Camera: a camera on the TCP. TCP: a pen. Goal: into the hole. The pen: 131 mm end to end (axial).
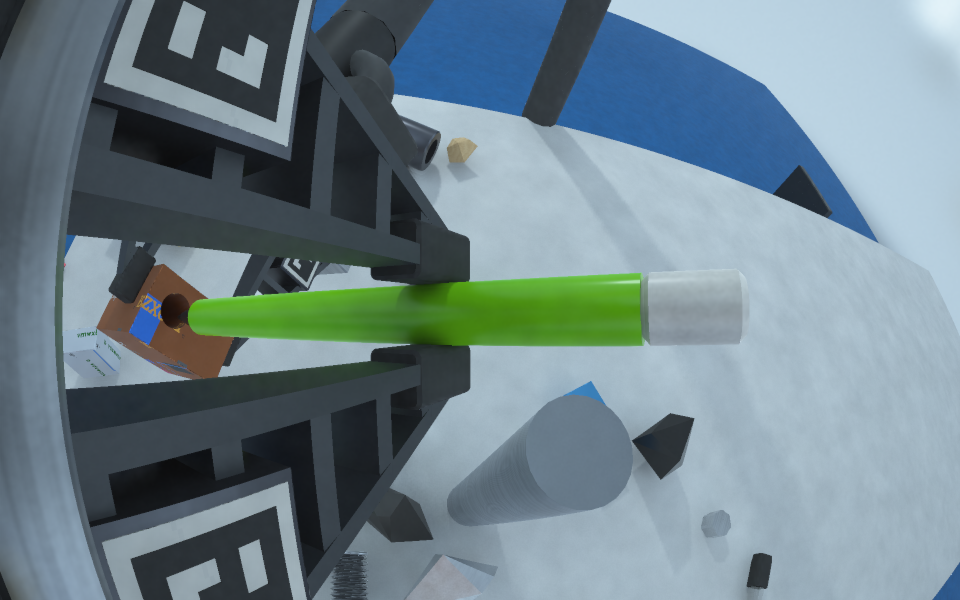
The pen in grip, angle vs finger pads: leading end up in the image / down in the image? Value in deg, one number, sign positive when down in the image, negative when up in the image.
1
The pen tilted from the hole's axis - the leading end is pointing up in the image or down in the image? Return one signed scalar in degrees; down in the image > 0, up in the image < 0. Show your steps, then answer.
Leading end at (178, 317)
50 mm back along its center line: (279, 316)
If it were straight, that would be at (285, 319)
The difference has a component of 3.1 px up in the image
At about 4.92 px/mm, that's 3.1 / 4.92 = 0.6 mm
Its back end leans asin(0.6 / 50) = 1° that way, so its leading end points down in the image
Final answer: 1
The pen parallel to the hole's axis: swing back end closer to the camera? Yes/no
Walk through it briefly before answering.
If it were straight, the pen would be seen about 27° from end-on
It's seen about 25° from end-on
Its back end leans 27 - 25 = 2° closer to the camera, so its leading end points farther from the camera
Final answer: no
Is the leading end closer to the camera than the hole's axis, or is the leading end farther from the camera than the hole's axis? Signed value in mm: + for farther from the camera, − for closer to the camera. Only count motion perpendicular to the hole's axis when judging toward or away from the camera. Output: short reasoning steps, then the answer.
Leading end at (178, 317), hole at (175, 310)
Gap along the axis ≈ 2.8 mm
Pushed straight in, it lands at (174, 317)
Its miss has a component of 0.7 px closer to the camera
Scale that way ≈ 2.87 px/mm
Offset = 0.7 / 2.87 = 0.2 mm
Final answer: -0.2
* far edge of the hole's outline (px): (190, 311)
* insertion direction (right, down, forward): [-0.91, 0.02, 0.41]
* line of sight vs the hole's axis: 26°
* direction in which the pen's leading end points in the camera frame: [-0.90, 0.03, 0.44]
